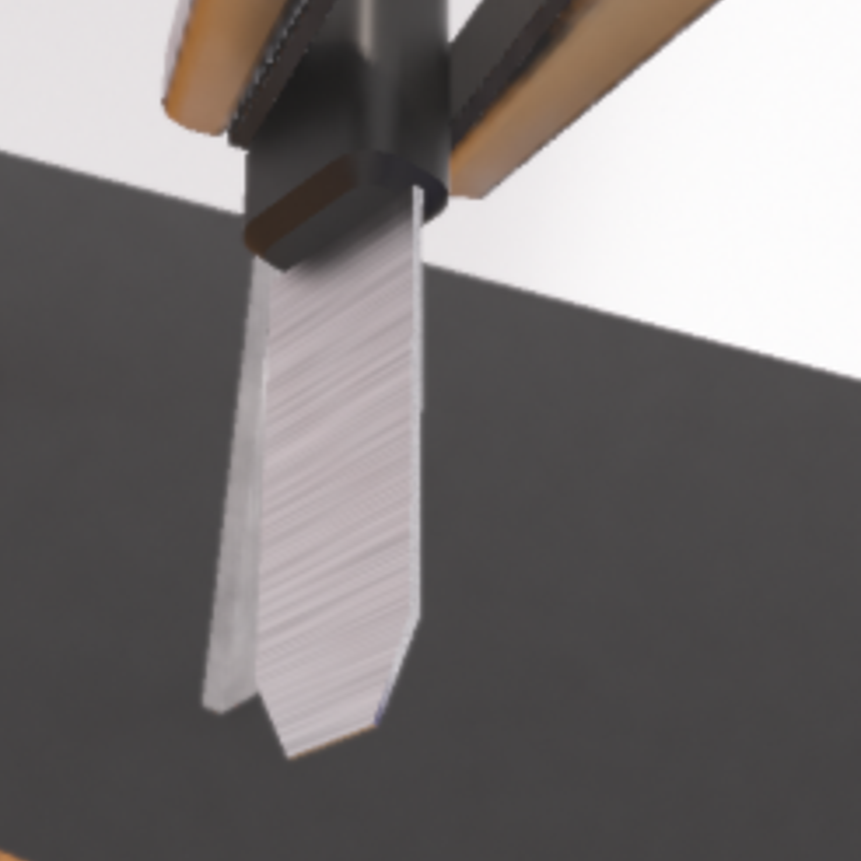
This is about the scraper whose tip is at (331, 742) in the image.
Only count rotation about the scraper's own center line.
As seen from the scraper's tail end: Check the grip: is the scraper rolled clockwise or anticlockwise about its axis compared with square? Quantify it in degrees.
19 degrees anticlockwise
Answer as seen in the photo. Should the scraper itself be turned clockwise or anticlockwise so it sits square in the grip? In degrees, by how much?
19 degrees anticlockwise
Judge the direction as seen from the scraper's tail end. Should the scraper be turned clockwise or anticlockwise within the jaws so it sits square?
Clockwise
